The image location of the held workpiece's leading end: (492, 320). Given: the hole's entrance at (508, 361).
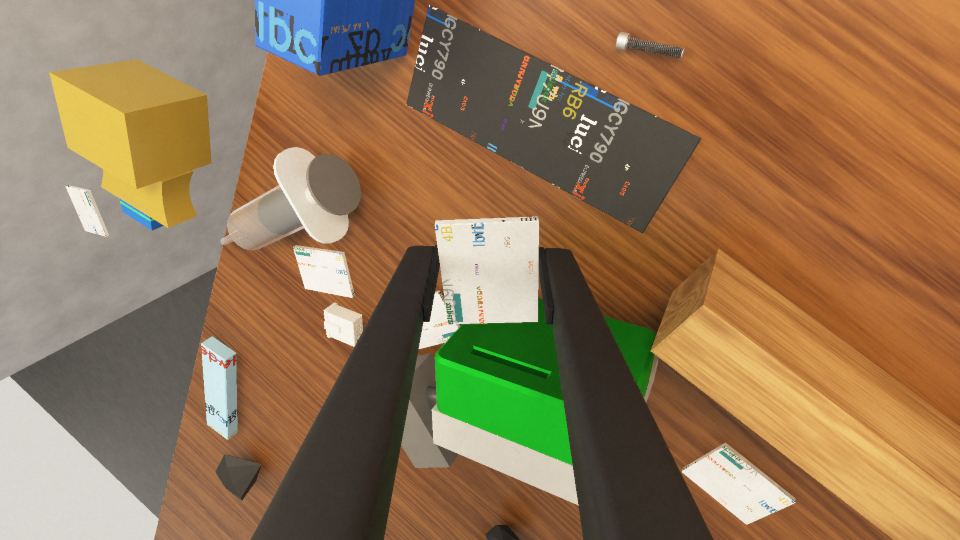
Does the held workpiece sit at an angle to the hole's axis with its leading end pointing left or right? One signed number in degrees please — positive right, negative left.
3

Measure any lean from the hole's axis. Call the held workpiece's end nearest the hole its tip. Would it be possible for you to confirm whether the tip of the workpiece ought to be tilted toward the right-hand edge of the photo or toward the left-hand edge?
It ought to be tilted toward the left-hand edge.
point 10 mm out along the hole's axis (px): (509, 334)

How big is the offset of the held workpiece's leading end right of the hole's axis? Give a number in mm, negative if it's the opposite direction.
-4.8

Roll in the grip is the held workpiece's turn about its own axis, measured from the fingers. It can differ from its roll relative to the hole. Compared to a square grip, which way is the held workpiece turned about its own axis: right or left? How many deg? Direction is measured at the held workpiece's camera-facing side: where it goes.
0 degrees
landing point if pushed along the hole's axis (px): (491, 371)
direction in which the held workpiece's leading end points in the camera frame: [0.06, 0.78, 0.62]

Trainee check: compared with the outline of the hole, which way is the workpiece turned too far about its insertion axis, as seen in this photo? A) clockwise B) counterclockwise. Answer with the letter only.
B

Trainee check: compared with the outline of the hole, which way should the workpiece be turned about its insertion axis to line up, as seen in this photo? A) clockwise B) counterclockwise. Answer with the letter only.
A

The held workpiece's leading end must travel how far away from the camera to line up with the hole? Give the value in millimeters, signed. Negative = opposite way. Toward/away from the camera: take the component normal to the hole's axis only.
4.7

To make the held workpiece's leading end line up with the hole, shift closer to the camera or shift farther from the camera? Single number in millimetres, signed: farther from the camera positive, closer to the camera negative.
4.7
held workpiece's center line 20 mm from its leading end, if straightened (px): (494, 255)
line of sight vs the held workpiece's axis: 46 degrees
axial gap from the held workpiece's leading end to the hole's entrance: 17.9 mm

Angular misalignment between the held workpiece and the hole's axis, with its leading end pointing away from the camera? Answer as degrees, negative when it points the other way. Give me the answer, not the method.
8

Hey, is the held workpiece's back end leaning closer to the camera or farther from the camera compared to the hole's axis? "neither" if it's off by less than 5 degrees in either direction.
closer
